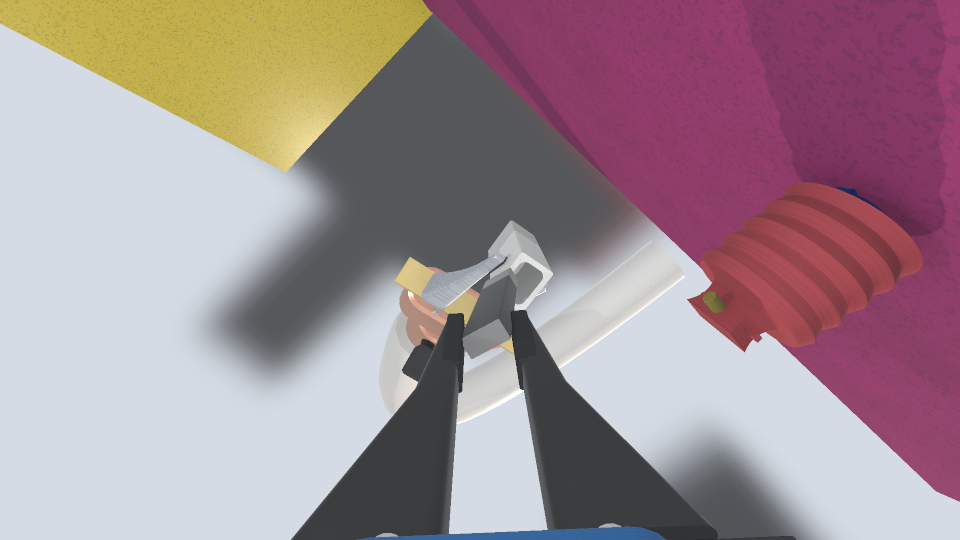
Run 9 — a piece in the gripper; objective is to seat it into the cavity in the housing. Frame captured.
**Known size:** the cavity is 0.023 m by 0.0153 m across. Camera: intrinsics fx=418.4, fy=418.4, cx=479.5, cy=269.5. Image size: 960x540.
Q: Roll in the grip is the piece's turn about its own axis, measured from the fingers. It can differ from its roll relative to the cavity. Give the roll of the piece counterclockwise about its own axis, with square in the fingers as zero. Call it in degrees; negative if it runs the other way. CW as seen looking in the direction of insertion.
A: +28.2
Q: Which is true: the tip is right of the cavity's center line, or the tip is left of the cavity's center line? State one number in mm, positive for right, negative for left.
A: -10.3
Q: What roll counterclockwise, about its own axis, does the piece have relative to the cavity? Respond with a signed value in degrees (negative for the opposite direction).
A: -23.4
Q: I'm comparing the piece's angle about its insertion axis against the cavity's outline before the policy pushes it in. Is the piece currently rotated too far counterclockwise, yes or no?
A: No.
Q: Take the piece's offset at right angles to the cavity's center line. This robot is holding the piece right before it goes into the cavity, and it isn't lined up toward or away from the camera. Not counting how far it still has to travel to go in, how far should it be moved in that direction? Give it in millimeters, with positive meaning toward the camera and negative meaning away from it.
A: -4.2 mm
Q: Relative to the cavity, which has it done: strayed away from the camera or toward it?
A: toward
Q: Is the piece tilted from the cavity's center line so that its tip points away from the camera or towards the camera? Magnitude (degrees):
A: 8.1° away
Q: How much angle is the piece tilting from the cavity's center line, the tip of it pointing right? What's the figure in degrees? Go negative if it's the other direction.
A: +5.3
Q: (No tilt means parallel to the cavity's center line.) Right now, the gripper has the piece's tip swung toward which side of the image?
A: Right
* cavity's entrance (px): [521, 283]
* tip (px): [501, 281]
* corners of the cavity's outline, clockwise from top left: [523, 259], [546, 274], [520, 307], [497, 292]
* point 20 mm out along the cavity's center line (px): [525, 298]
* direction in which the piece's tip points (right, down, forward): [0.12, -0.21, 0.97]
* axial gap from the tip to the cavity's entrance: 1.1 mm
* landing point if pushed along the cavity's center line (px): [501, 280]
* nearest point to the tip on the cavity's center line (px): [522, 284]
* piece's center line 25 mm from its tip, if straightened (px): [504, 299]
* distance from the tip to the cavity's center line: 11.2 mm
